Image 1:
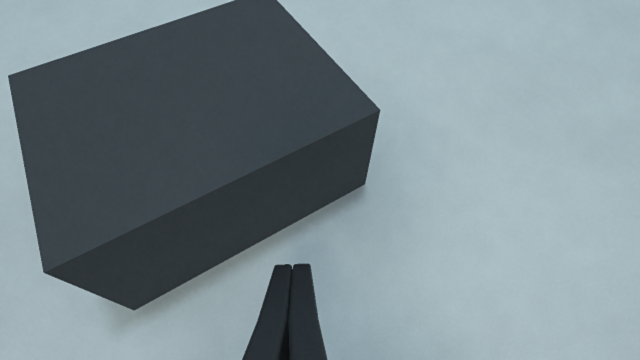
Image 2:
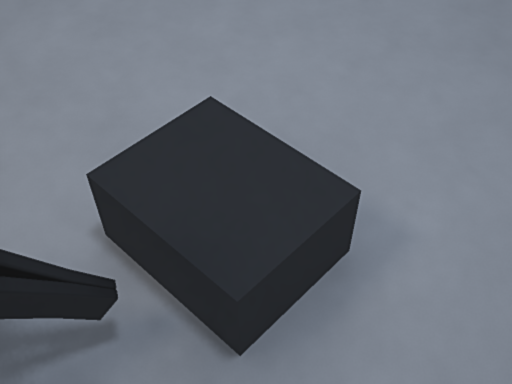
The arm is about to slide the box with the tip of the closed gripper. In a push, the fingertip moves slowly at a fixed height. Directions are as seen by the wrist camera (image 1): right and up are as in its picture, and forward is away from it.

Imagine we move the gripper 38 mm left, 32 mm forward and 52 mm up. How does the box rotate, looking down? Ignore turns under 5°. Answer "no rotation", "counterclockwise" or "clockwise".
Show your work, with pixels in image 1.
The push goes from (293, 289) to (210, 142).
In image 1, it goes mostly up.
The center of mass is at (206, 136). Projected to the push's height, it's at (203, 128).
The push's line passes through the center of mass.
Pushing up, through the center of mass, slides it with almost no turn.
Answer: no rotation
